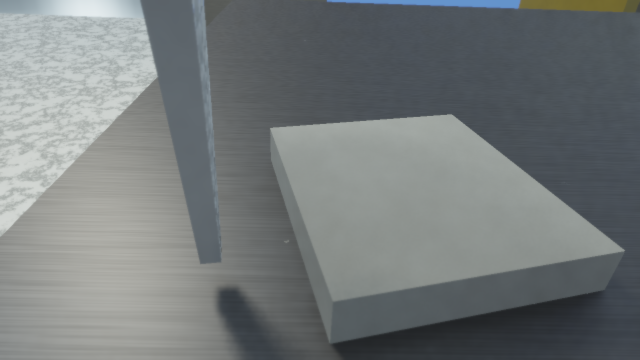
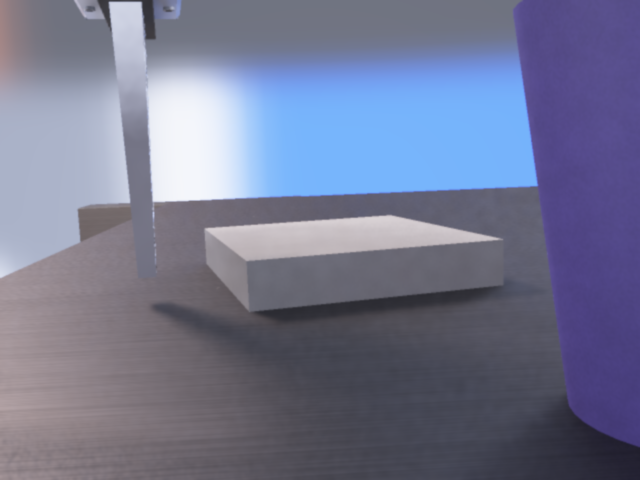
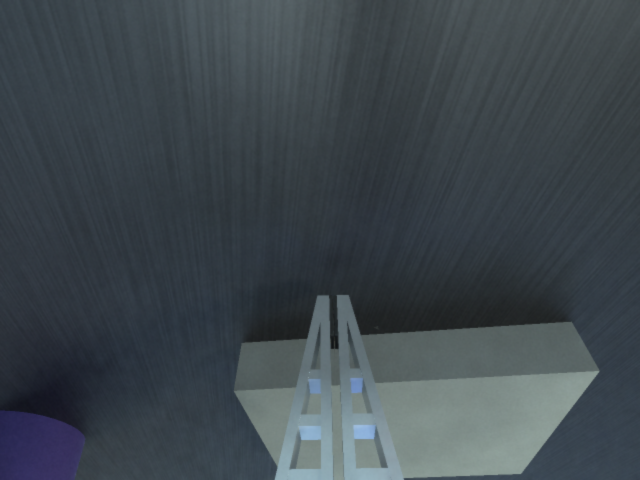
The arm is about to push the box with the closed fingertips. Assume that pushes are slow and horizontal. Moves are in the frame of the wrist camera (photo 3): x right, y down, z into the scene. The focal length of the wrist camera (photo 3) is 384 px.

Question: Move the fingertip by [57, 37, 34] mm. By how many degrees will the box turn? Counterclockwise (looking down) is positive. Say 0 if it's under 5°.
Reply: -17
